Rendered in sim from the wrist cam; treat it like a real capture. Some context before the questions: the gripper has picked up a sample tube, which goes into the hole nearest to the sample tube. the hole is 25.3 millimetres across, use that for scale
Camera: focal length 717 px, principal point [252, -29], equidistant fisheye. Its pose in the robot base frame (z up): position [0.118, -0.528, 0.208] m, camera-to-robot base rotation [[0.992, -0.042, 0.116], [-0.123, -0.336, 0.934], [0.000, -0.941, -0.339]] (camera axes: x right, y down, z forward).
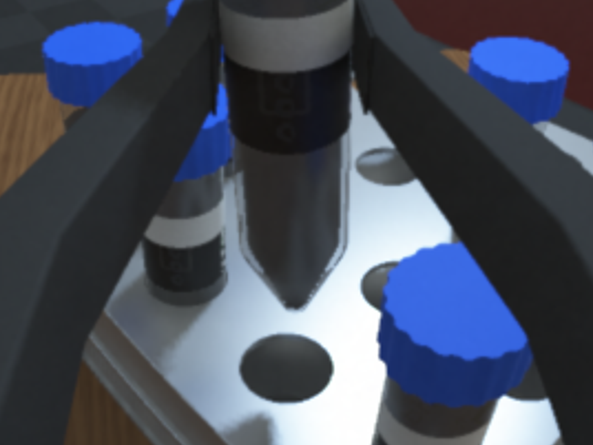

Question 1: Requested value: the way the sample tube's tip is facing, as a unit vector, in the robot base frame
[0.06, 0.03, -1.00]
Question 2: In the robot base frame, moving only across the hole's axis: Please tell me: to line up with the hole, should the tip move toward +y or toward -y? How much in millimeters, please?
-y, 0.1 mm
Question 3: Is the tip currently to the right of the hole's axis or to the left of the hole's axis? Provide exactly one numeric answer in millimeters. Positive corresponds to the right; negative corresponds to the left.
1.3
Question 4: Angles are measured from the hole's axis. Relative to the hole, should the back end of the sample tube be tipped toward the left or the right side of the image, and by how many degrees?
Toward the right side, 3 degrees
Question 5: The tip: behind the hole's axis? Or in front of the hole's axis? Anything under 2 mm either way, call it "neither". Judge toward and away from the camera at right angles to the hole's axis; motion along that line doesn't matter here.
neither
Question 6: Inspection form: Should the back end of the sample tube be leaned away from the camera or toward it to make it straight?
The back end should be leaned 2° away from the camera.
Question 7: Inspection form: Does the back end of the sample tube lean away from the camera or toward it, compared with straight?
The back end leans 2° toward the camera.
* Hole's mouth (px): [287, 367]
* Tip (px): [295, 303]
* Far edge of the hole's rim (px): [288, 333]
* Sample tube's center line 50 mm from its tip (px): [290, 140]
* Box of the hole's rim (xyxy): [239, 333, 334, 404]
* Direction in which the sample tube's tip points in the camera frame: [0.05, 0.93, 0.37]
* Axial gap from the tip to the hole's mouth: 25.1 mm
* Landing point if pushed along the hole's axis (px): [291, 366]
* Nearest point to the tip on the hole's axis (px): [290, 304]
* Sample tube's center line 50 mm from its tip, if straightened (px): [303, 135]
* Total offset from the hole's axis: 1.3 mm
